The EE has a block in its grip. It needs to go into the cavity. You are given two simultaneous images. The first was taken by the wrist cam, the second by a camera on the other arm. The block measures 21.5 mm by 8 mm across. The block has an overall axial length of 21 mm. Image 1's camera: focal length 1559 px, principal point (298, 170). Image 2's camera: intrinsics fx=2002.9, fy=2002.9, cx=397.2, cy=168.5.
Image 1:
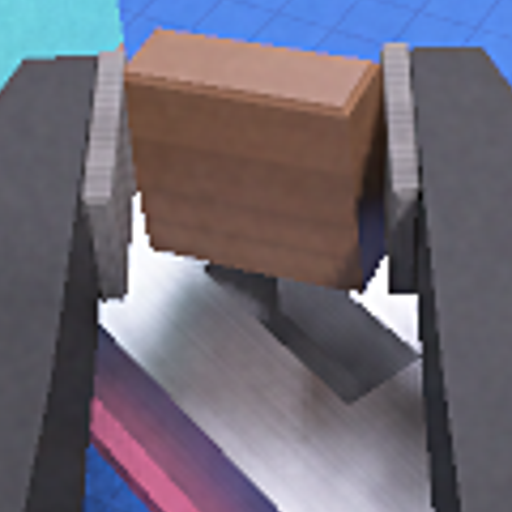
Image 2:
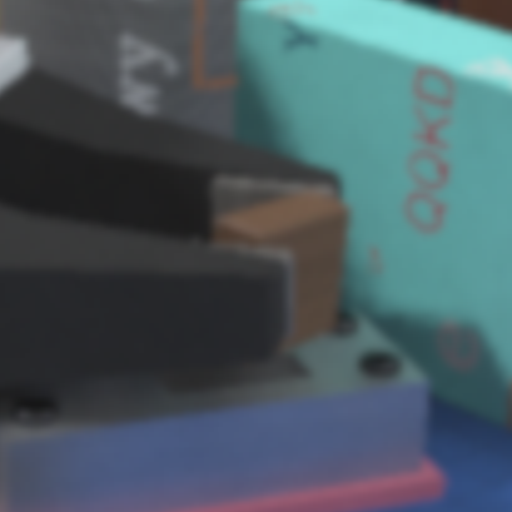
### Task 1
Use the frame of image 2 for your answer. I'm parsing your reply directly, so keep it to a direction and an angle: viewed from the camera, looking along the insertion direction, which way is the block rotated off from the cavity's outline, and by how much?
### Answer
counterclockwise 29°
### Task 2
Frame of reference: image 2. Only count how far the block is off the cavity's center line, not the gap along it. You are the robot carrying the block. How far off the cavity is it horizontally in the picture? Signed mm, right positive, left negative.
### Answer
+4.8 mm
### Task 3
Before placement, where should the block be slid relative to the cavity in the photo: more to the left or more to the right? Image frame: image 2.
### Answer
It should be slid more to the left.
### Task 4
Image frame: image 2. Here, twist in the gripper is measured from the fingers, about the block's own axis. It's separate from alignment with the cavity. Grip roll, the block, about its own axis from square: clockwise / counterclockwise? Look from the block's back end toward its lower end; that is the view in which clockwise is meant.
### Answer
Clockwise
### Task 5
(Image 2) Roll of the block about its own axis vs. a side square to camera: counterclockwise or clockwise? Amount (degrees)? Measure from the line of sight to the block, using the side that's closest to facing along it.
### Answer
Clockwise, 35 degrees
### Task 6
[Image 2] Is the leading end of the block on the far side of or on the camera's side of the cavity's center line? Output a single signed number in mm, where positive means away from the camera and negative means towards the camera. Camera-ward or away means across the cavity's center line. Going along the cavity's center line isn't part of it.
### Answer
1.9
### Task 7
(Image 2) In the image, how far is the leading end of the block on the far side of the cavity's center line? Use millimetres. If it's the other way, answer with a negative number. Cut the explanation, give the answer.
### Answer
1.9
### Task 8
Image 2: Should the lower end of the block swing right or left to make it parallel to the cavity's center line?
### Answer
Right
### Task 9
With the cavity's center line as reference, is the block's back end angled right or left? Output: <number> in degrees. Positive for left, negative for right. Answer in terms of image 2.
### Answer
-5
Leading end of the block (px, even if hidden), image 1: (272, 249)
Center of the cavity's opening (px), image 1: (308, 310)
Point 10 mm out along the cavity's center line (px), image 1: (302, 234)
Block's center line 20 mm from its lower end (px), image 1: (246, 73)
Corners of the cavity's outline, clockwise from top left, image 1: (200, 268), (272, 226), (422, 356), (348, 405)
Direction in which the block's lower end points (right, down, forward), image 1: [0.10, 0.78, 0.62]
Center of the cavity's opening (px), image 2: (233, 373)
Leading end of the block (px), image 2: (267, 343)
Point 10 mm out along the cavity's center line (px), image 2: (236, 310)
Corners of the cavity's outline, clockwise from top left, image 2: (151, 370), (292, 351), (315, 376), (171, 396)
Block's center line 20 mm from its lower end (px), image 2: (285, 215)
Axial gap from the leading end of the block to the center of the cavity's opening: 4.2 mm
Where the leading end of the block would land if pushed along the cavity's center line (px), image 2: (266, 369)
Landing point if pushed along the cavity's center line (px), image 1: (274, 280)
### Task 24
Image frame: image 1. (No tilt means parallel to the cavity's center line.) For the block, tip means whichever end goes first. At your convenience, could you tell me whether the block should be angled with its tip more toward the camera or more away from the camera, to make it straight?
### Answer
Away
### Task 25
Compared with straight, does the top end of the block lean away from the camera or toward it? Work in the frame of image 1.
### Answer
away
